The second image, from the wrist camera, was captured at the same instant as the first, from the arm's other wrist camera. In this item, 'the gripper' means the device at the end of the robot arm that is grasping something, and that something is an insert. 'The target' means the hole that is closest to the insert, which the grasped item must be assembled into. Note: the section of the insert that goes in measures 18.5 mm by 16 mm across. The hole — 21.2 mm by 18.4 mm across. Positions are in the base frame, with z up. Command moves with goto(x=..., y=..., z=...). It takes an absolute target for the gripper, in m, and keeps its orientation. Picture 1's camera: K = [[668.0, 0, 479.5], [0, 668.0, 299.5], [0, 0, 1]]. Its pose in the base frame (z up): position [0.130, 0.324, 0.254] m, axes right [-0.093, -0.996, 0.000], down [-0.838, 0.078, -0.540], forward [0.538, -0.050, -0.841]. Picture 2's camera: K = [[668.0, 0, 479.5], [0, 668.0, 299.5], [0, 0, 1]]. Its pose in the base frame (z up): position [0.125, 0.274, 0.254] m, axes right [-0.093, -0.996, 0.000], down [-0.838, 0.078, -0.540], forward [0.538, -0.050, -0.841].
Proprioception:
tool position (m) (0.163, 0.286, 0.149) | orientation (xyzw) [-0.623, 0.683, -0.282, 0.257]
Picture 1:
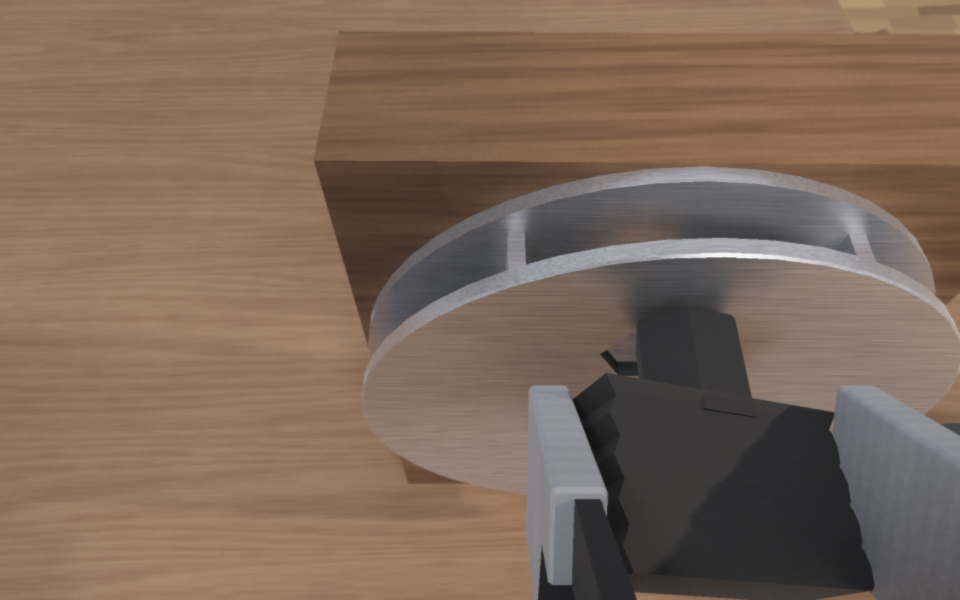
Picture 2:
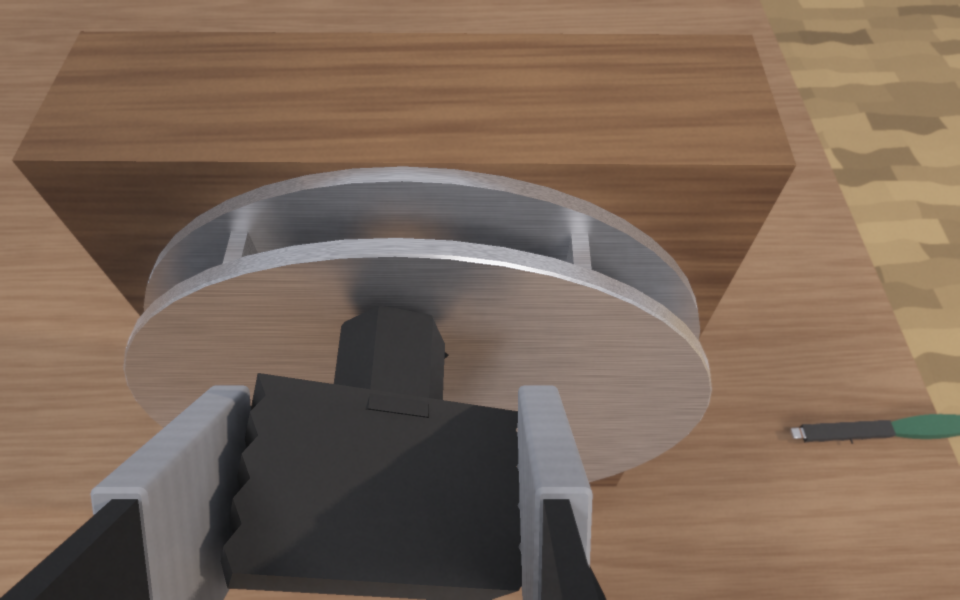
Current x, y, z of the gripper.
(0.163, 0.286, 0.149)

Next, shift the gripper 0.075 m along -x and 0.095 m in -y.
goto(x=0.088, y=0.191, z=0.149)
